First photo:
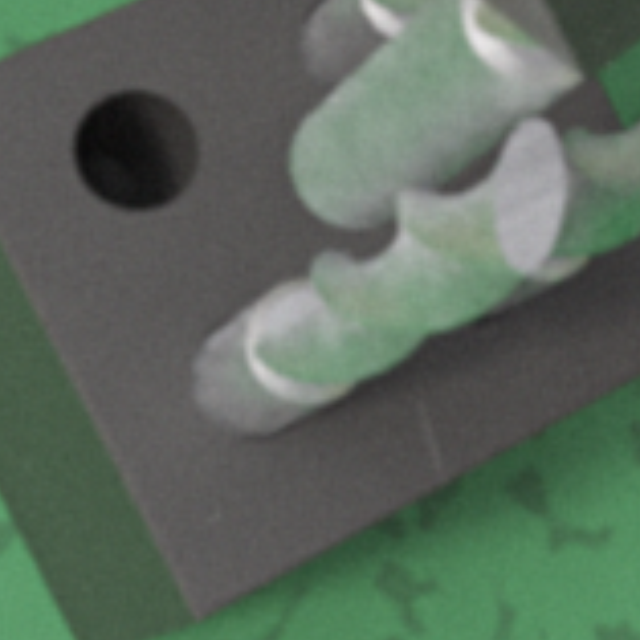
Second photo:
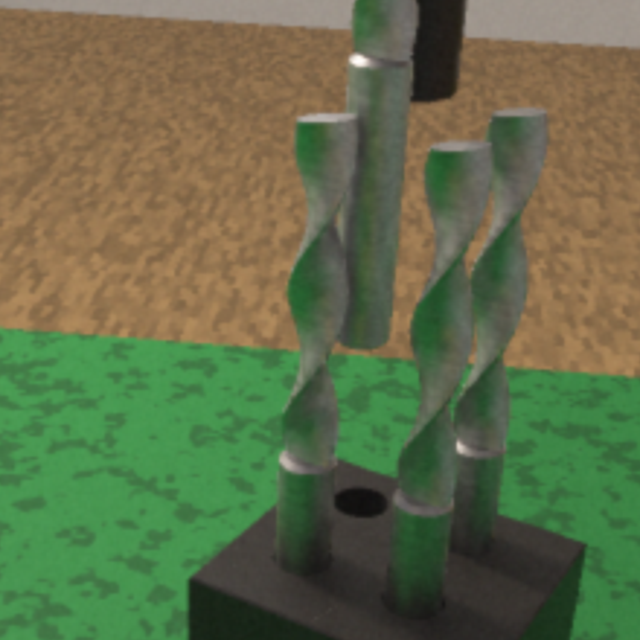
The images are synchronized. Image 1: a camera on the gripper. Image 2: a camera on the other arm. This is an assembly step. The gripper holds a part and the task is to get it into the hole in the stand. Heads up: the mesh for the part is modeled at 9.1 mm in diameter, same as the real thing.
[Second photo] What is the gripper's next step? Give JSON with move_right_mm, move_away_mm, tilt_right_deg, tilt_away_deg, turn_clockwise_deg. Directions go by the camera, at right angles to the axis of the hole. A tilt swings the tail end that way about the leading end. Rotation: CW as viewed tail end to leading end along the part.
{"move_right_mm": 2.1, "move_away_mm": 11.8, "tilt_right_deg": 0, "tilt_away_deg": 0, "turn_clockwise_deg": 0}
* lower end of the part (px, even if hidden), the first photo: (354, 165)
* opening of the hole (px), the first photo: (136, 150)
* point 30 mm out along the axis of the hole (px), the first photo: (212, 61)
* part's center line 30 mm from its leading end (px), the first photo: (476, 63)
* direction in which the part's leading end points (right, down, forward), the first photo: [-0.41, 0.26, 0.87]
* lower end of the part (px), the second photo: (360, 340)
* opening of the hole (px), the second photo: (361, 502)
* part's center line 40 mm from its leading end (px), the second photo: (379, 84)
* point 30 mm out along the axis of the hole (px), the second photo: (373, 349)
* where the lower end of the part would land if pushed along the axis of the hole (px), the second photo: (345, 539)
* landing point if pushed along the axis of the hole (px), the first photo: (240, 261)

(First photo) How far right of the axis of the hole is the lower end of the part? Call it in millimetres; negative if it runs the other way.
8.8
